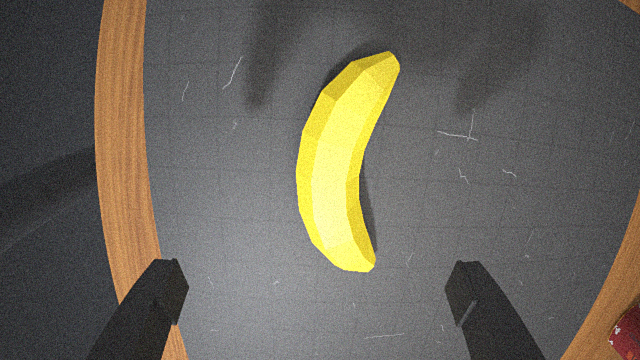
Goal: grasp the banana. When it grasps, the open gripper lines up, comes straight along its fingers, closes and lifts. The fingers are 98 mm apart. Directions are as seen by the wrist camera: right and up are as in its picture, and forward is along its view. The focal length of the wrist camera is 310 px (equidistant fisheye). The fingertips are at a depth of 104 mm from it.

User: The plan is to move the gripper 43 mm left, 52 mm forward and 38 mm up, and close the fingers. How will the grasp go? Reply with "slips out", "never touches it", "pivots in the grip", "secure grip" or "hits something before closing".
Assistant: hits something before closing

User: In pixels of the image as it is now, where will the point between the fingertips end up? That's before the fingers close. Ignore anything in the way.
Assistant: [234, 172]
